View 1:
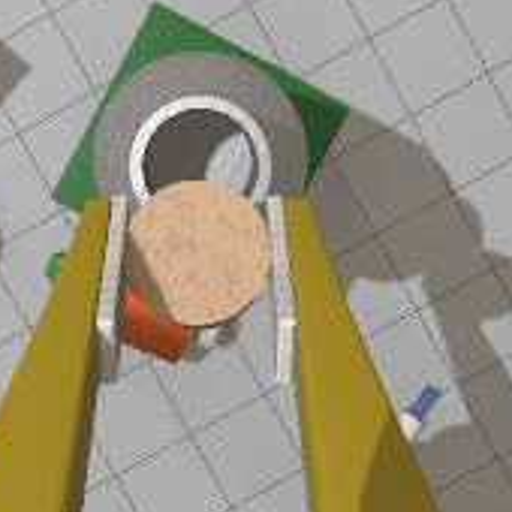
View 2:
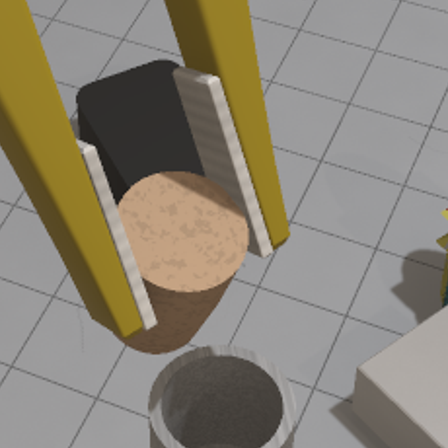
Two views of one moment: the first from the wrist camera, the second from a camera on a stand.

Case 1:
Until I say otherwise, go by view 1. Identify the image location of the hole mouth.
(200,166)

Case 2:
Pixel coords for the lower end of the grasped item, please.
(202,278)

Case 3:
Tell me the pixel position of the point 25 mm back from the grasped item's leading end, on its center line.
(197,253)

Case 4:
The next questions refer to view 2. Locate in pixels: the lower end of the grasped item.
(152,307)

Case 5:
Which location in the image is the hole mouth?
(221,405)

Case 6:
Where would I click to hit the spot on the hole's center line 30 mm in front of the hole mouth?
(223,290)

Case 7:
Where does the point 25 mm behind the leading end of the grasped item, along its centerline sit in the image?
(179,236)

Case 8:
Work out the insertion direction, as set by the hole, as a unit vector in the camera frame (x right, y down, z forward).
[0.06, 0.67, 0.74]

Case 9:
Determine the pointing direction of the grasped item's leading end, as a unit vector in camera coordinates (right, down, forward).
[-0.12, 0.51, 0.85]

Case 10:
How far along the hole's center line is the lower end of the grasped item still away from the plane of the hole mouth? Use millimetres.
7 mm

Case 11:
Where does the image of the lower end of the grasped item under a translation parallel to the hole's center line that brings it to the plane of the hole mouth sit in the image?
(153,334)

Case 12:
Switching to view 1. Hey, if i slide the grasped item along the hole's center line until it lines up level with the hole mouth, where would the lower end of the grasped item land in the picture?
(202,272)

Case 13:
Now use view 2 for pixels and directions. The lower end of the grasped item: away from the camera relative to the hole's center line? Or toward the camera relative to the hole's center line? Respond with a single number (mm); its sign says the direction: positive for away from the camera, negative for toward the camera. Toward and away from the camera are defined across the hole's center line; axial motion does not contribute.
14

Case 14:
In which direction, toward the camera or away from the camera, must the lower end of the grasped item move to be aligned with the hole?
toward

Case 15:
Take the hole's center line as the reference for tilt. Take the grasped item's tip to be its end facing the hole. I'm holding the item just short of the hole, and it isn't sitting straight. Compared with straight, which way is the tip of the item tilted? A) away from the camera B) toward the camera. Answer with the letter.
A

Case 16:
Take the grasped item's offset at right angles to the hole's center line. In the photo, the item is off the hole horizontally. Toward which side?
The left side

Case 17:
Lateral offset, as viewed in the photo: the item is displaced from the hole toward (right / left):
Left

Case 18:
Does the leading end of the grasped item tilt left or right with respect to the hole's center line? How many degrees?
left, 11°

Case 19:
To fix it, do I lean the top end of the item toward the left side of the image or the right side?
Left side

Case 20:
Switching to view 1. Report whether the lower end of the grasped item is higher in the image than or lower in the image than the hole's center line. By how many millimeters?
lower, 18 mm

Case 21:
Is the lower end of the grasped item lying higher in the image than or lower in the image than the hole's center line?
lower
